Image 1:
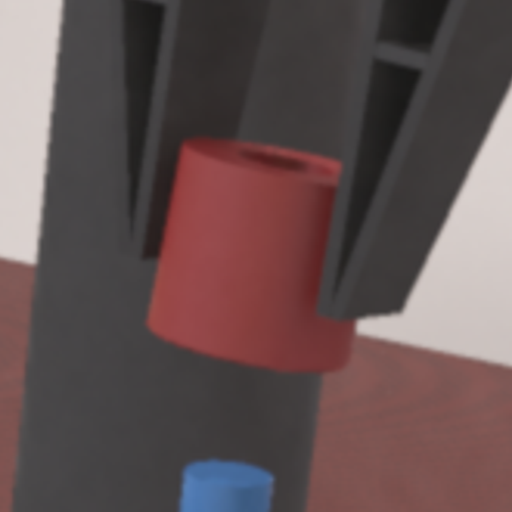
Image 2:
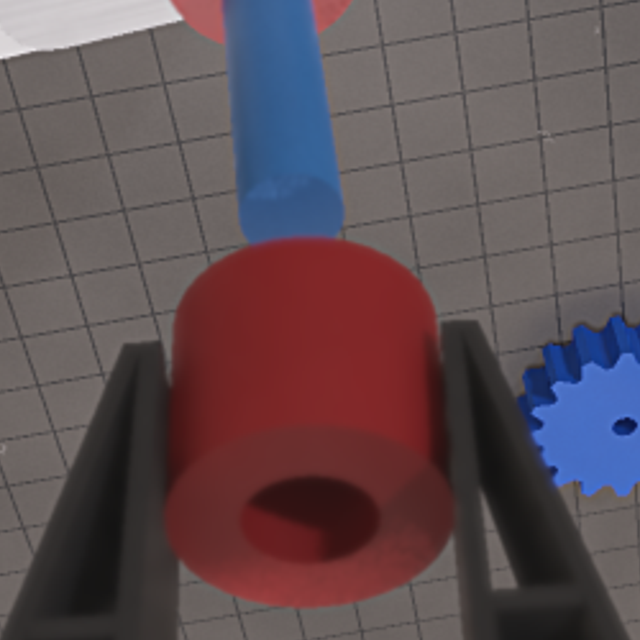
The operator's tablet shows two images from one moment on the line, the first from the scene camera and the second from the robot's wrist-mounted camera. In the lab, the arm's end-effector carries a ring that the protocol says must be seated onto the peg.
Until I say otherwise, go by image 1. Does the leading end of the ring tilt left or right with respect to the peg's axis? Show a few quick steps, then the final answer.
Leading end at (247, 344)
20 mm back along its center line: (284, 165)
If it were straight, that would be at (267, 164)
The difference has a component of 17.3 px right
At about 9.32 px/mm, that's 17.3 / 9.32 = 1.9 mm
Its tail end leans asin(1.9 / 20) = 5° that way, so its leading end points left
=> Left
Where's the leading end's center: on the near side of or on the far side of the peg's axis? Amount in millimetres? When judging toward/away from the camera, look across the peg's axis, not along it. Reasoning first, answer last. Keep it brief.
Image 1: leading end at (247, 344), peg at (228, 473)
Image 2: leading end at (305, 330), peg at (291, 215)
Let g be the gap along the axis, d the offset away from image 1's camera, and s the offset to the right in image 1
s ≈ 0.5 mm
In image 1 it looks 14.2 mm out along the axis: 0.96 g + 0.27 d = 14.2
In image 2 it looks 9.8 mm out along the axis: 0.62 g + 0.68 d + 0.39 s = 9.8
Solving: g = 14.6 mm, d = 0.9 mm
=> 0.9 mm to the far side
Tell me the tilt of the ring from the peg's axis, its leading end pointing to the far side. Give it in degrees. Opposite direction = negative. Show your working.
If it were straight, the ring would be seen about 77° from end-on
It's seen about 79° from end-on
Its tail end leans 79 - 77 = 2° to the far side, so its leading end points to the near side
=> -2
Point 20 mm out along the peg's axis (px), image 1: (248, 296)
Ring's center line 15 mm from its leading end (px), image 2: (308, 467)
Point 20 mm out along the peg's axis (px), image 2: (309, 365)
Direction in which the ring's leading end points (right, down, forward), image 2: [-0.04, -0.68, 0.73]
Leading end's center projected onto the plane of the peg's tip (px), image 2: (293, 225)
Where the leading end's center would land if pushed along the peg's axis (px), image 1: (234, 472)
